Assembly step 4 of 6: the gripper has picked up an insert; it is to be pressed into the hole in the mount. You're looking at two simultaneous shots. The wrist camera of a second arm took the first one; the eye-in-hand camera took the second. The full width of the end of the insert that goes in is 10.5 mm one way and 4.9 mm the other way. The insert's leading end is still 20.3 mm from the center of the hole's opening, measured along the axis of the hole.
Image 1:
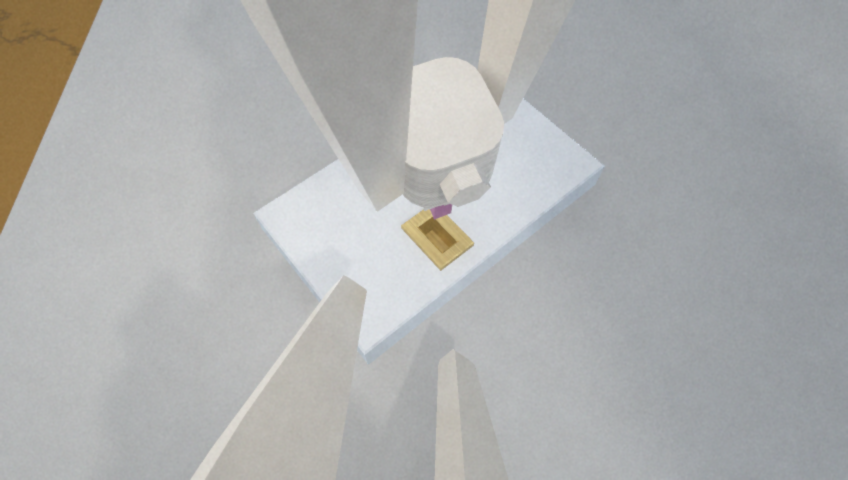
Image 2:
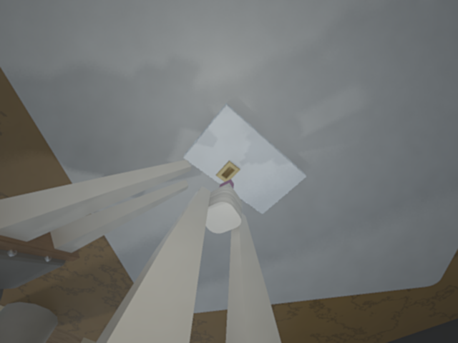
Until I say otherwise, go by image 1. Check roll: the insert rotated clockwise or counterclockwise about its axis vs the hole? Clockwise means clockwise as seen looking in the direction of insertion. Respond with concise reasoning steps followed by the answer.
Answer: Across its tip, its midline runs from (427, 203) to (443, 197)
Matched to the hole, that would run from (428, 205) to (442, 195)
So it's rolled about 18° clockwise
=> Clockwise
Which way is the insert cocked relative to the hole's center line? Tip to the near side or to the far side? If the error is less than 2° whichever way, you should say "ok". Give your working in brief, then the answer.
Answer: If it were straight, the insert would be seen about 32° from end-on
It's seen about 25° from end-on
Its rear end leans 32 - 25 = 7° to the near side, so its tip points to the far side
=> Far side
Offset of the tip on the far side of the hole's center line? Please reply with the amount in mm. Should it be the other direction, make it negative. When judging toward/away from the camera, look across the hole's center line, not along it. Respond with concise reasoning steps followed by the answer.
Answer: Image 1: tip at (435, 200), hole at (437, 233)
Image 2: tip at (227, 183), hole at (227, 172)
Let g be the gap along the axis, d the offset away from image 1's camera, and s the offset to the right in image 1
s ≈ -1.0 mm
In image 1 it looks 8.8 mm out along the axis: 0.47 g + 0.88 d + 0.01 s = 8.8
In image 2 it looks -1.0 mm across the axis (right is positive): 1.0 d + 0.08 s = -1.0
Solving: g = 20.5 mm, d = -0.9 mm
=> -0.9
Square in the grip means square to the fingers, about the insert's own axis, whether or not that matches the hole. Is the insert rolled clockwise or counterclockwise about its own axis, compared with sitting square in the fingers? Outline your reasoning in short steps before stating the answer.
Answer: Across its tip, its midline runs from (427, 203) to (443, 197)
Square in the fingers, that would run from (428, 205) to (442, 195)
So it's rolled about 18° clockwise
=> Clockwise
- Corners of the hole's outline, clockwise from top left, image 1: (418, 226), (432, 215), (456, 240), (442, 251)
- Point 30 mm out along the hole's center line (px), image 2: (228, 191)
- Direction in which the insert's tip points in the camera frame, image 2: [0.10, -0.47, 0.88]
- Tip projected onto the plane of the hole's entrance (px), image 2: (226, 172)
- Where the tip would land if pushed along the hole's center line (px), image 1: (434, 235)
